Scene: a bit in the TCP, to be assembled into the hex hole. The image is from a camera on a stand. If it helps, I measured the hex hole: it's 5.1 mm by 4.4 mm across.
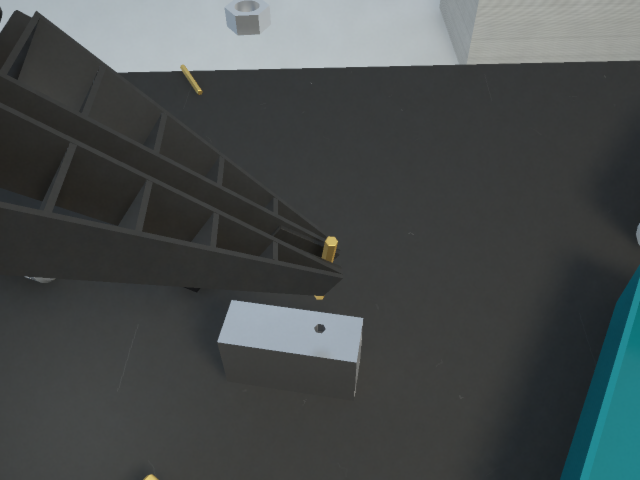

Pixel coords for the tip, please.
(319, 295)
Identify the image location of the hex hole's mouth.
(319, 328)
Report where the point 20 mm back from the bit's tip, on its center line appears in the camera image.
(325, 270)
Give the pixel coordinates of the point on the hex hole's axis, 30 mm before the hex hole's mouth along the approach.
(318, 284)
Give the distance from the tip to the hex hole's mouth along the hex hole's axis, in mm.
22.7
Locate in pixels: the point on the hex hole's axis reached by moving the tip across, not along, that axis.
(319, 295)
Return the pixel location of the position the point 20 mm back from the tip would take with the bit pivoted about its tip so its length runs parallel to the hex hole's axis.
(318, 262)
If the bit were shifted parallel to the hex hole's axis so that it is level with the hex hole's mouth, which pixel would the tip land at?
(320, 328)
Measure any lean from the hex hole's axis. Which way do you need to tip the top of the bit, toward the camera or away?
away
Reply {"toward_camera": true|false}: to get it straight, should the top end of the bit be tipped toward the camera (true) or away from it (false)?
{"toward_camera": false}
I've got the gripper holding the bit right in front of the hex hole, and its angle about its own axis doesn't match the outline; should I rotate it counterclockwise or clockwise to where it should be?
Rotate it 13° clockwise.
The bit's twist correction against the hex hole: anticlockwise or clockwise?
The twist correction is clockwise.
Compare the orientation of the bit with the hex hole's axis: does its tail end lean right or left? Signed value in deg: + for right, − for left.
6
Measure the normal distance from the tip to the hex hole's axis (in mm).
0.2
